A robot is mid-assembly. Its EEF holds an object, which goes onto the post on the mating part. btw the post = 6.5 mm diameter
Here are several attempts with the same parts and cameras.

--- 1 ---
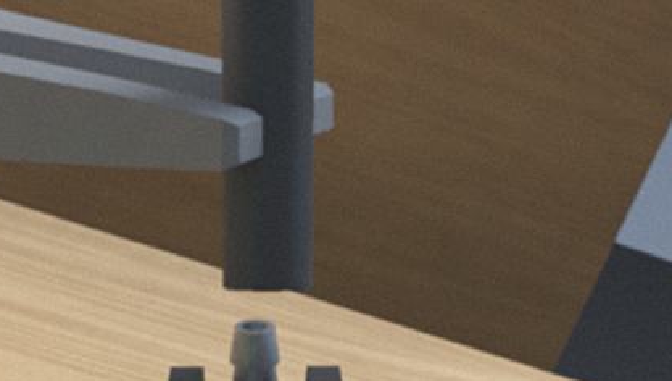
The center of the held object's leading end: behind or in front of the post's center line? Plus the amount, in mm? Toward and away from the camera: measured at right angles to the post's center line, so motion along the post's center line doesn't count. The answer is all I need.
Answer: in front, 2.1 mm
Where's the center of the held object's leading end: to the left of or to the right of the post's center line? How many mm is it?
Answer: right, 1.6 mm
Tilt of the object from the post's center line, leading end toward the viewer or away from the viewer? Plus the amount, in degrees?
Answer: toward, 17°
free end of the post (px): (254, 326)
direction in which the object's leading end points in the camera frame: [0.00, 0.99, 0.14]

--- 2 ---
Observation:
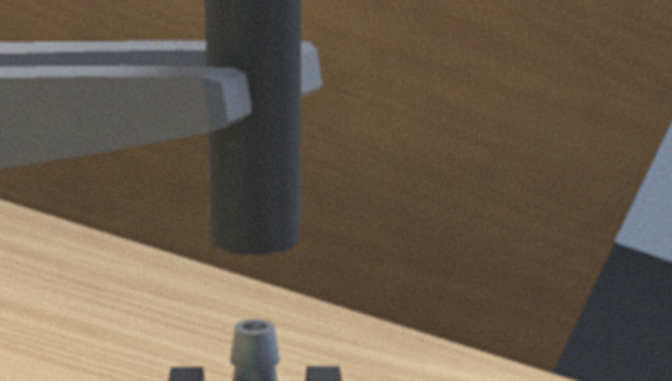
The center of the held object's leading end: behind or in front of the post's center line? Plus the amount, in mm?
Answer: in front, 0.1 mm
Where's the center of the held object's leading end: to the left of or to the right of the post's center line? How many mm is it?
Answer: right, 0.1 mm
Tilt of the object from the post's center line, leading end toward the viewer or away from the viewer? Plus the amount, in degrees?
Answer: 0°
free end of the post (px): (254, 326)
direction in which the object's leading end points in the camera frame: [0.01, 0.91, 0.41]

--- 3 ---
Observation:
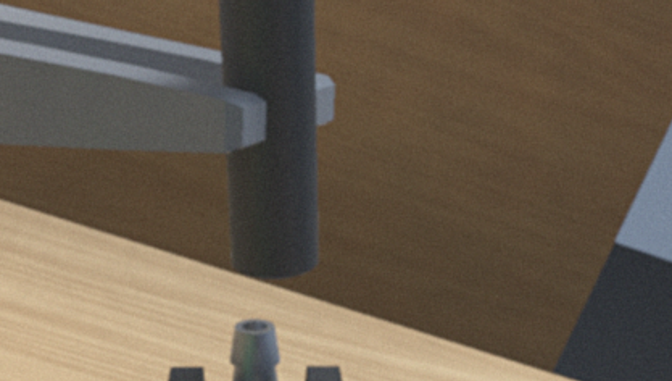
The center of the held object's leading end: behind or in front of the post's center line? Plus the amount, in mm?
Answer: behind, 3.6 mm
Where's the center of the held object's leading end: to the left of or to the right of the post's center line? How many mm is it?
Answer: right, 2.5 mm
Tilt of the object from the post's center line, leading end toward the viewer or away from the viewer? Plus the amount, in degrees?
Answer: away, 3°
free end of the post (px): (254, 326)
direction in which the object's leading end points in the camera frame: [0.04, 0.89, 0.46]

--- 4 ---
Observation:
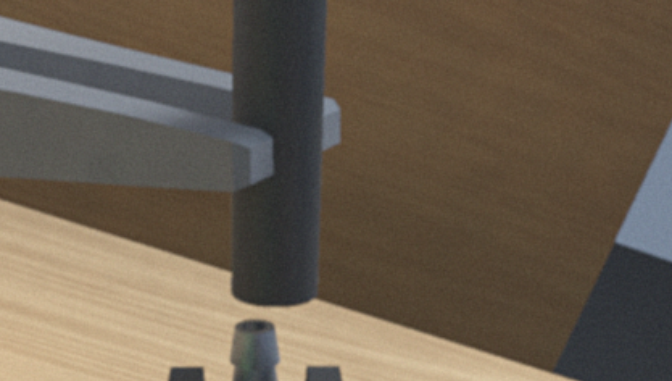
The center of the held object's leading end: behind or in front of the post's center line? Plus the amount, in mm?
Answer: behind, 3.2 mm
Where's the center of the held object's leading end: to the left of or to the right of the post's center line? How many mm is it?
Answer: right, 2.4 mm
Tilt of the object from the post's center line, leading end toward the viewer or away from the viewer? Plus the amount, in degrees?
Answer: toward, 3°
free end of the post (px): (254, 326)
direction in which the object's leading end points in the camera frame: [-0.01, 0.93, 0.37]

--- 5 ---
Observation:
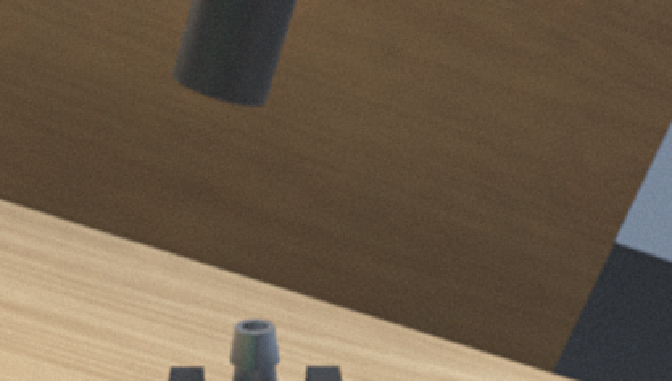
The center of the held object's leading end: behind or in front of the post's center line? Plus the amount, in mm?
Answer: in front, 4.0 mm
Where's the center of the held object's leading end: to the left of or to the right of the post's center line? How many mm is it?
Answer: left, 3.9 mm
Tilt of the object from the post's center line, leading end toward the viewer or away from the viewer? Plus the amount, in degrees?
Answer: 0°
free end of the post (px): (254, 326)
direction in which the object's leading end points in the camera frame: [-0.28, 0.87, 0.40]

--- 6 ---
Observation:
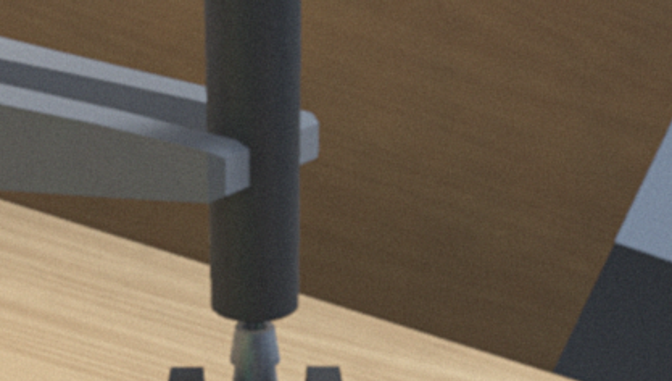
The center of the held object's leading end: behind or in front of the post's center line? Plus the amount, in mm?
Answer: 0.0 mm
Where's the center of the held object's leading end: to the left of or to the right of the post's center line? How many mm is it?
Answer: 0.0 mm
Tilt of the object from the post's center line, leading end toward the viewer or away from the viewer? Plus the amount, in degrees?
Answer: 0°
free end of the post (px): (254, 326)
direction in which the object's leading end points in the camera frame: [0.01, 0.91, 0.41]

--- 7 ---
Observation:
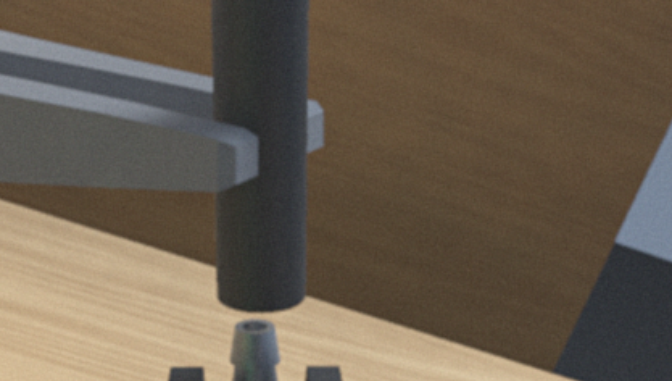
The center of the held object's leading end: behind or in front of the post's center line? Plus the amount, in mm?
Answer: in front, 0.8 mm
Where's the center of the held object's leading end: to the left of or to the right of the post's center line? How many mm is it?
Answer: right, 0.8 mm
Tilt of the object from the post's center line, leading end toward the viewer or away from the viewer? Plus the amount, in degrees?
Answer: 0°
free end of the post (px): (254, 326)
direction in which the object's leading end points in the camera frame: [0.01, 0.91, 0.41]
